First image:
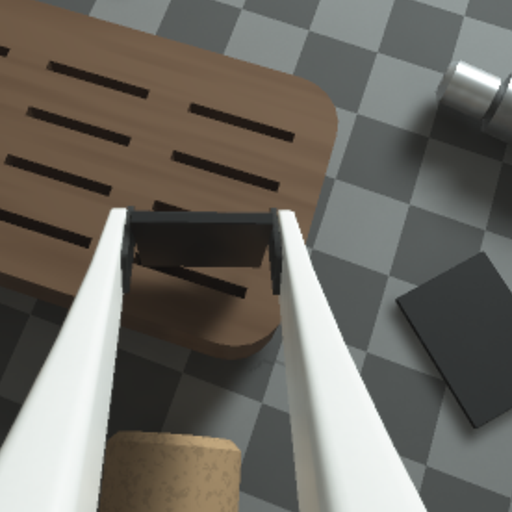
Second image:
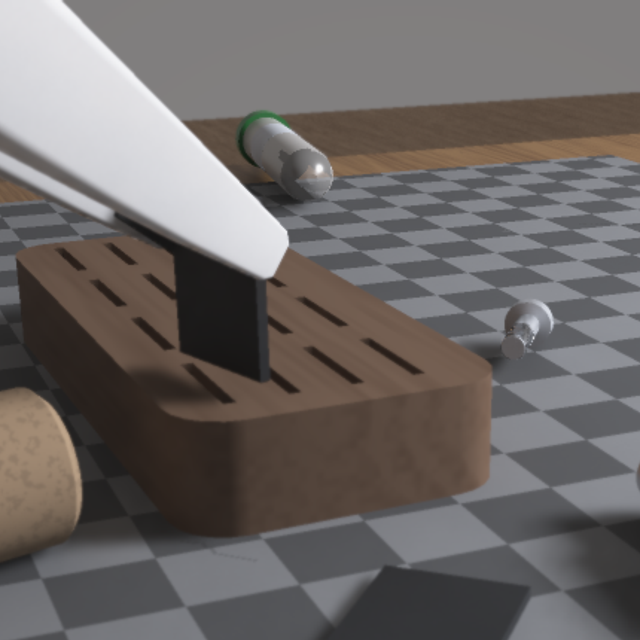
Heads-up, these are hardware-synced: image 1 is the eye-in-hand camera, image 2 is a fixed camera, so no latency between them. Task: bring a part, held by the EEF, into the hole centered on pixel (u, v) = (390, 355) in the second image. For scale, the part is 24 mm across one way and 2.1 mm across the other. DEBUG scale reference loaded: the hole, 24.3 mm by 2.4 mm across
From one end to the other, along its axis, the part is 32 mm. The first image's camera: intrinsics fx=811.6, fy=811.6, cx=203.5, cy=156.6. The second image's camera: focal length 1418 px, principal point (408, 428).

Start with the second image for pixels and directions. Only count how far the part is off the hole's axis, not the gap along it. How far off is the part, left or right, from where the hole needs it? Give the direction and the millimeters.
30.5 mm left
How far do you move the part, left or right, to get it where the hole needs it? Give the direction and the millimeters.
30.5 mm right
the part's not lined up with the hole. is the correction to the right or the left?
to the right
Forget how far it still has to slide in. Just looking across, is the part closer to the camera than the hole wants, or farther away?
closer
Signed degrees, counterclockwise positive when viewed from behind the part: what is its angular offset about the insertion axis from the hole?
+17
